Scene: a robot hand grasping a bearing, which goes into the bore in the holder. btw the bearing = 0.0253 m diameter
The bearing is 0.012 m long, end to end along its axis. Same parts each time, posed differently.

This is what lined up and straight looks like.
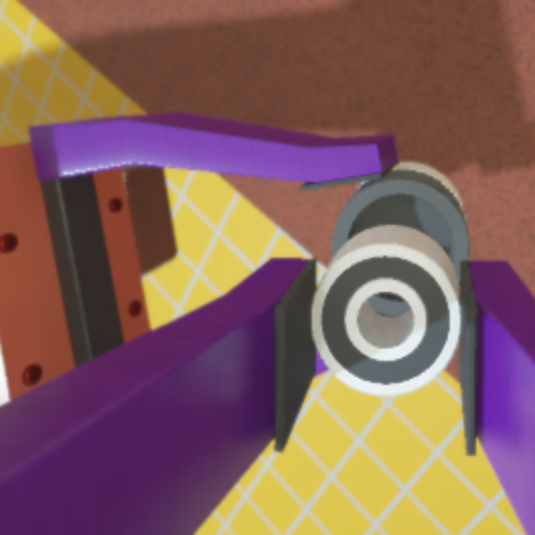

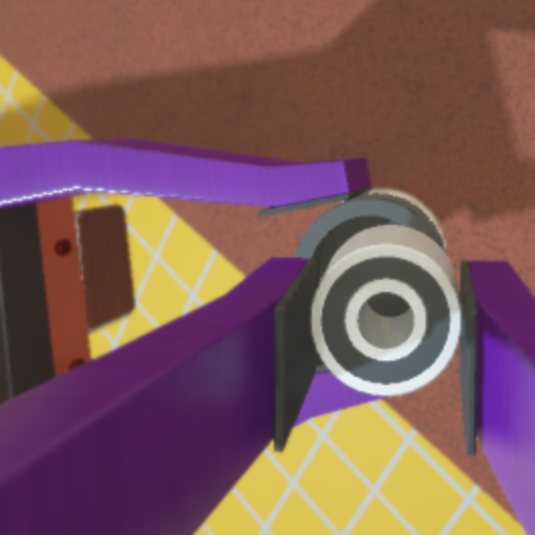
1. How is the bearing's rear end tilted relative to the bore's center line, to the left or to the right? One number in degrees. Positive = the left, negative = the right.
-1.0
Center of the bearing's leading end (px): [390, 291]
